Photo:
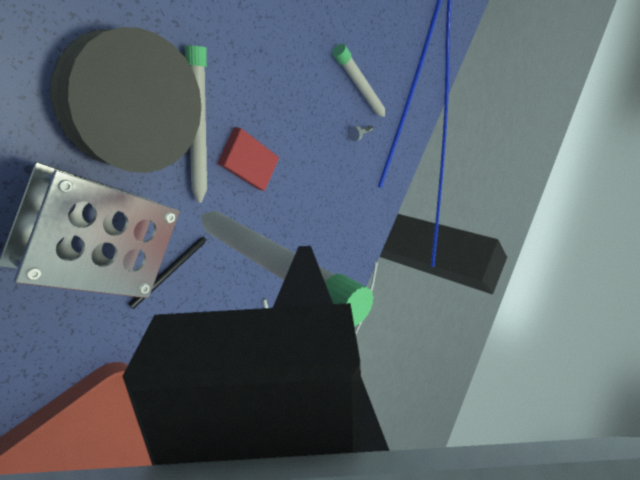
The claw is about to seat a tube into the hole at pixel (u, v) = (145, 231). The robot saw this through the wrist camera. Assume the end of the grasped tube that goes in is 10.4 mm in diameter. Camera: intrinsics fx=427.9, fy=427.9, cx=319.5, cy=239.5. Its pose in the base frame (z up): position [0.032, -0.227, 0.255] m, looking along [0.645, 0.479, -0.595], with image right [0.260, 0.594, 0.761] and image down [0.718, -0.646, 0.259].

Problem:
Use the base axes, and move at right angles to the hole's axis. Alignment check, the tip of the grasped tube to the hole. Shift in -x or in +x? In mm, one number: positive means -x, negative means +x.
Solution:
-16
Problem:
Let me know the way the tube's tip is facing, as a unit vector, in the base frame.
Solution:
[0.05, 0.14, -0.99]
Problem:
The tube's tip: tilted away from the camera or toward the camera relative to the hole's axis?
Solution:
away
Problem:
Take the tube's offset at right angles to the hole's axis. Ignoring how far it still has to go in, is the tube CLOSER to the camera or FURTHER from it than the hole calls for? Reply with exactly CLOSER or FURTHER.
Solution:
CLOSER
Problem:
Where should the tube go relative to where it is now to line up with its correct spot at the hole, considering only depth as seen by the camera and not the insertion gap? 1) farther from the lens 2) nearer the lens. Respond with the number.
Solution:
1
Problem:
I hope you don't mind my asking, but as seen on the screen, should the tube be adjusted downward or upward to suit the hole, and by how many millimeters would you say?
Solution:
Downward, 18 mm
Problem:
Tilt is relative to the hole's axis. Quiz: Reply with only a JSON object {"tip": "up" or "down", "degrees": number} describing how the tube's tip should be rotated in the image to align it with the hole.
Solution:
{"tip": "down", "degrees": 6}
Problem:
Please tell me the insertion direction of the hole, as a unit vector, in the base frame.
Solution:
[0.00, 0.00, -1.00]
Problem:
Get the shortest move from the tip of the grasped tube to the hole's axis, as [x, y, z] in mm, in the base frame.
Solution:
[15.6, -11.8, 0.0]
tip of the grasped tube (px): (203, 216)
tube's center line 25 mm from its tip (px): (231, 232)
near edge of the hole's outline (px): (134, 227)
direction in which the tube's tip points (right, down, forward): [-0.66, -0.31, 0.69]
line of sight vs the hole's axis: 32°
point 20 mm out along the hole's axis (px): (165, 240)
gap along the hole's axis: 50 mm
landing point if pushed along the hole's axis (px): (147, 195)
